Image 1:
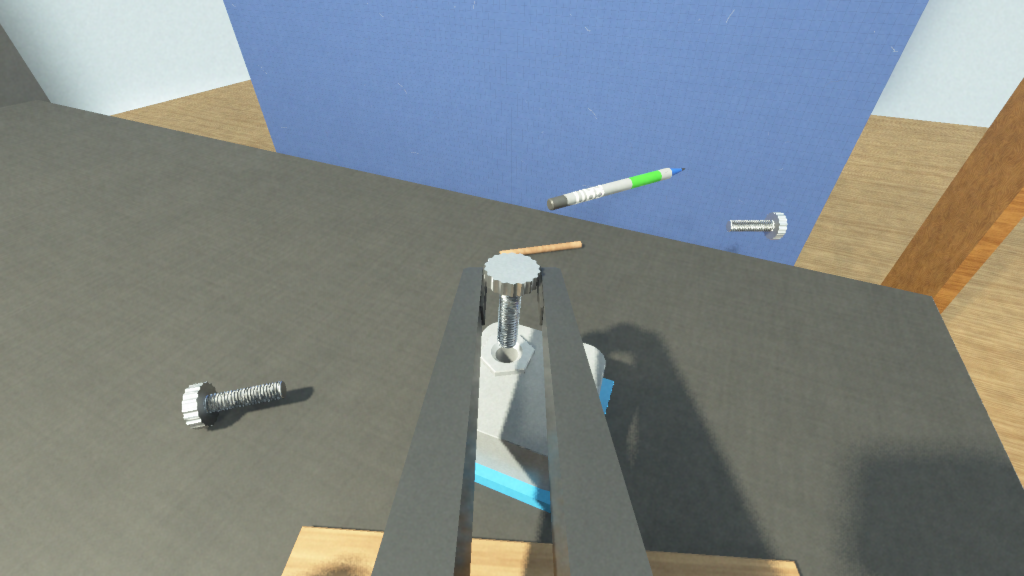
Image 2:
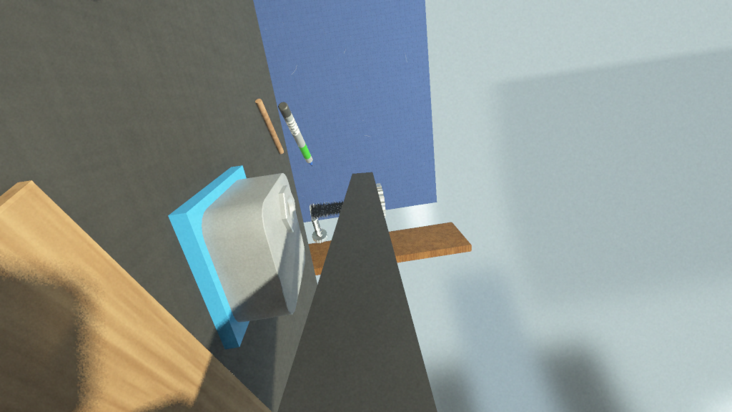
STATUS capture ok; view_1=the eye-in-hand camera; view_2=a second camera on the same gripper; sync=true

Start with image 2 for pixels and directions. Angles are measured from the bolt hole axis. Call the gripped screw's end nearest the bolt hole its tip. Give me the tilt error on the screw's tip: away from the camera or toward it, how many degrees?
Toward the camera, 4°
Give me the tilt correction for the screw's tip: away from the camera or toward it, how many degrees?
Away from the camera, 4°
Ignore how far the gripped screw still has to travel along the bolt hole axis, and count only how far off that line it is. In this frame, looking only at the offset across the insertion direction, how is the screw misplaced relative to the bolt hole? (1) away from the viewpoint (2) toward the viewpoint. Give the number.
2
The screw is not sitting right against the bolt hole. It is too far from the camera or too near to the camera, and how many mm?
Too near to the camera, by 2.9 mm.
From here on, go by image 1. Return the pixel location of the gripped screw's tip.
(507,341)
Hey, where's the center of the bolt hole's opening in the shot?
(506,351)
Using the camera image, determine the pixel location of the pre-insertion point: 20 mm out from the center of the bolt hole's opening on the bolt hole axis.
(506,315)
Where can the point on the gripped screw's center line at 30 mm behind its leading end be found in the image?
(511,279)
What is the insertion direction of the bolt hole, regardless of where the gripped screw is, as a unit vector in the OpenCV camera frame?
[0.00, 0.78, 0.62]
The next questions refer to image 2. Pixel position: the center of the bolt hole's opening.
(291,208)
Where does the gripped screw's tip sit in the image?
(310,211)
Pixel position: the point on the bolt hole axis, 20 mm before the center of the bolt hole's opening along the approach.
(330,202)
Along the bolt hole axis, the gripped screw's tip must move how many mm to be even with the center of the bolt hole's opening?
10.0 mm
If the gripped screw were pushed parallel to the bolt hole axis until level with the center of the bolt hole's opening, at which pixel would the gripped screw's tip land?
(290,214)
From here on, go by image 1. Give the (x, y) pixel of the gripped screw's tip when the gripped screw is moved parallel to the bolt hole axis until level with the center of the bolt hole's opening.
(507,358)
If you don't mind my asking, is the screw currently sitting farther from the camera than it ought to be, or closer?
closer
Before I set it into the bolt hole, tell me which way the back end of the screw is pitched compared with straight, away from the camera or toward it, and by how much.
Away from the camera by 2°
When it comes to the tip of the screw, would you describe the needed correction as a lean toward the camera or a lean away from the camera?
Away
